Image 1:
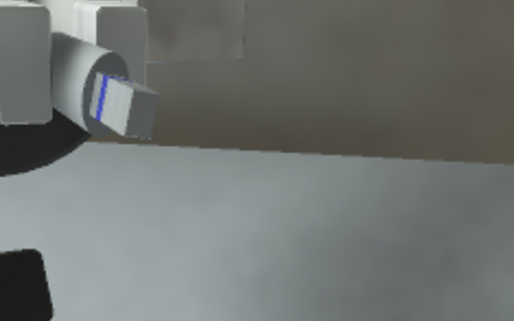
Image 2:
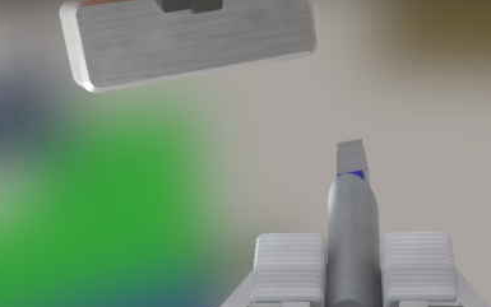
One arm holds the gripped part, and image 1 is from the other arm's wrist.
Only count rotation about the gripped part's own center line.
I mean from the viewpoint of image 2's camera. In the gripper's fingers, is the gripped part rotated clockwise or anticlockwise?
Anticlockwise
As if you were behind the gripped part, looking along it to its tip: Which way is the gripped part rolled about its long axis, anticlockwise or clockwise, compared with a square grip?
Anticlockwise
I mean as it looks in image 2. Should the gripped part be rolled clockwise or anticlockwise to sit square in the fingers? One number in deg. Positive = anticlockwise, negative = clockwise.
-11
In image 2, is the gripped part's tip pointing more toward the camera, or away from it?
Away
